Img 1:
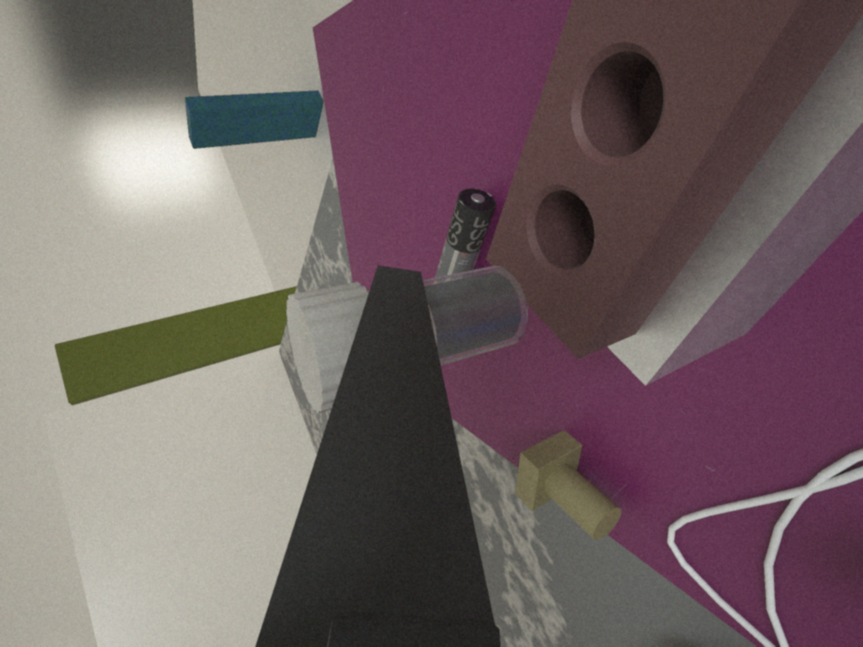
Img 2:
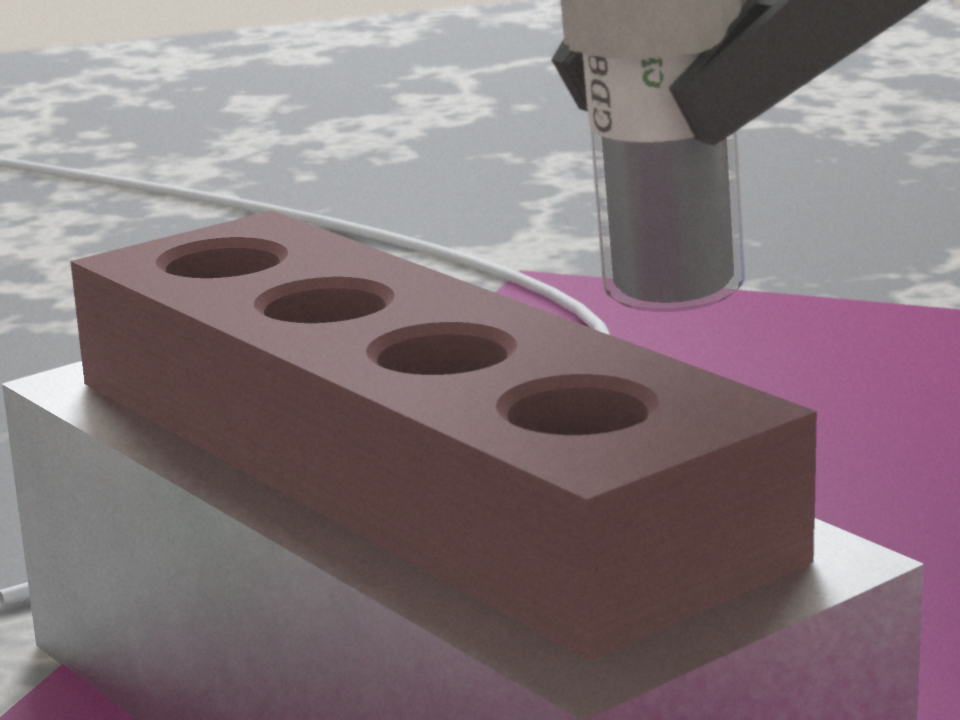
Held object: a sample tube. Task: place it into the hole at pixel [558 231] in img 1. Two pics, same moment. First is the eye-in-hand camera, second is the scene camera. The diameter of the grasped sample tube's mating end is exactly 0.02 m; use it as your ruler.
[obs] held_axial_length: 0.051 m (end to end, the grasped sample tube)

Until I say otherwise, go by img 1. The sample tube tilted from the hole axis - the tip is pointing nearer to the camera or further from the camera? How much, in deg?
Nearer, 3 degrees
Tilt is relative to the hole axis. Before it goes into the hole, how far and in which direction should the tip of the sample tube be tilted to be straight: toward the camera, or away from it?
3° away from the camera
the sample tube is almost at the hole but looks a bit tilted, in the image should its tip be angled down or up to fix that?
its tip should be angled up.
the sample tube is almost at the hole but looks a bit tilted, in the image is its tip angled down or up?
its tip is angled down.
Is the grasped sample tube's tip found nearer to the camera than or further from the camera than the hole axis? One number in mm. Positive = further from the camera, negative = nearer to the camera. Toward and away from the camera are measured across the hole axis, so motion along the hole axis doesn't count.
5
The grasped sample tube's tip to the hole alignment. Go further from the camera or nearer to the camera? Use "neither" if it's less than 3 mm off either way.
Nearer
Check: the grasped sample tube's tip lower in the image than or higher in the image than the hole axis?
Lower
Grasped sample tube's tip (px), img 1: (504, 304)
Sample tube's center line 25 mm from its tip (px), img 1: (414, 326)
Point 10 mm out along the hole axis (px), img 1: (529, 239)
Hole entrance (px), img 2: (577, 403)
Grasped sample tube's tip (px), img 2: (674, 287)
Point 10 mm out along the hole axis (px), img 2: (575, 339)
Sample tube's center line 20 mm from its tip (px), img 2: (665, 152)
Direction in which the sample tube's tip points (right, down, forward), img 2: [0.10, 0.91, 0.40]
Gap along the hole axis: 19 mm
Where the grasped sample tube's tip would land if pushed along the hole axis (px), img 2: (675, 413)
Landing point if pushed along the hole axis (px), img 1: (559, 286)
